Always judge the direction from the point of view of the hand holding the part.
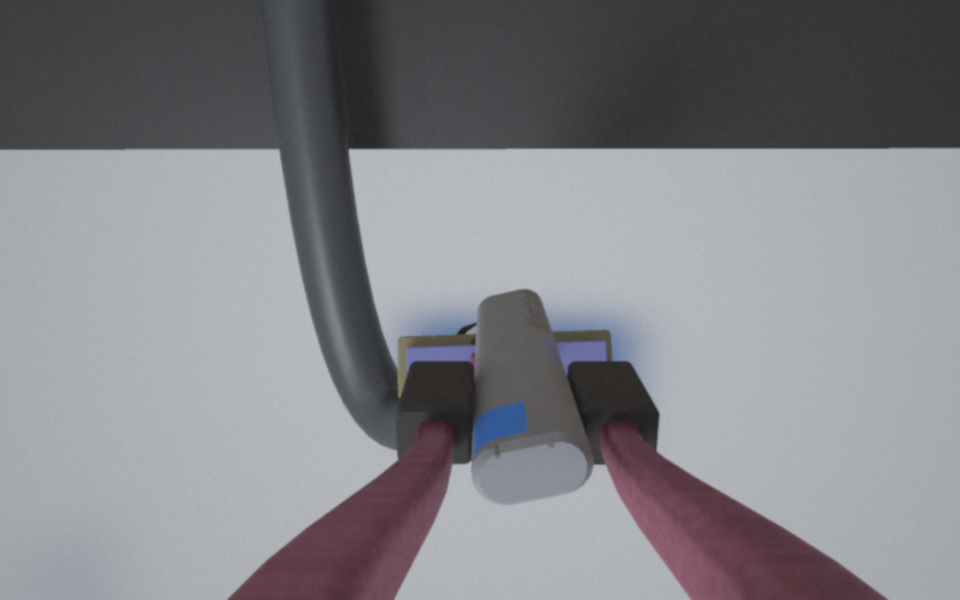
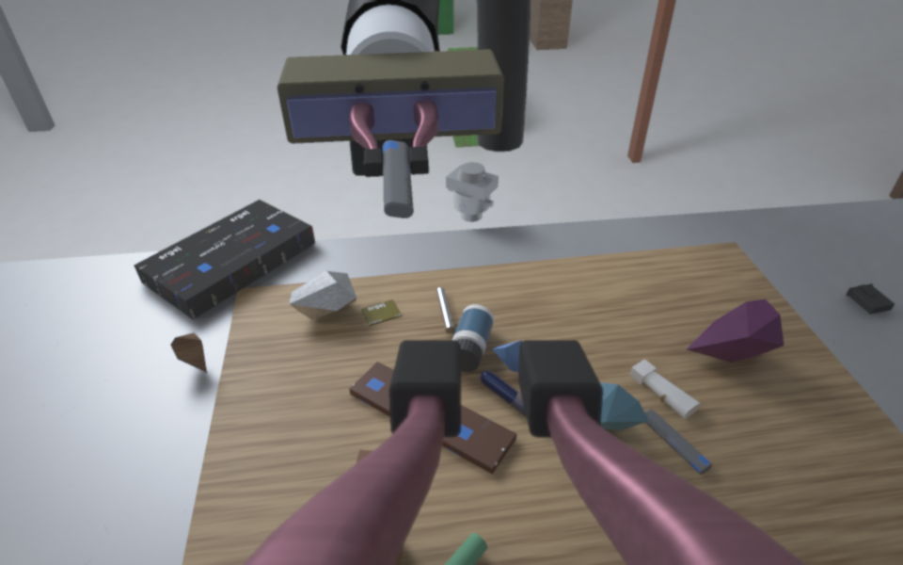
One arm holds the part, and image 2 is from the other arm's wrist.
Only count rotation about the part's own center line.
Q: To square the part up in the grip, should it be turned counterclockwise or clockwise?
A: Clockwise
